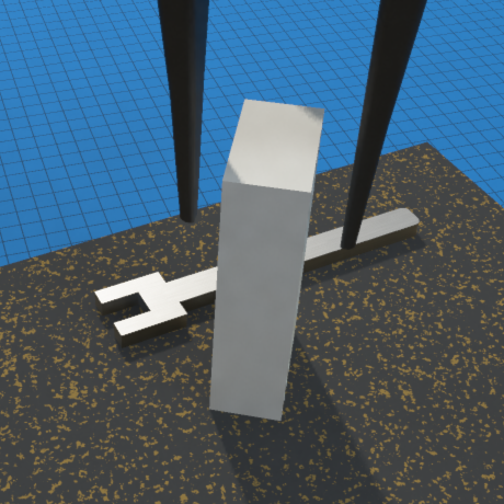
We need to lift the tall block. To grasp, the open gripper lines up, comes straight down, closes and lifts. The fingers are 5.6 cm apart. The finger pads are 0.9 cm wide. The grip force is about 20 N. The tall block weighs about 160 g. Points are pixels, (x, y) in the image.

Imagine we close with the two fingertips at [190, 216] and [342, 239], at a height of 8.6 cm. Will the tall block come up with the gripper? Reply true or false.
true
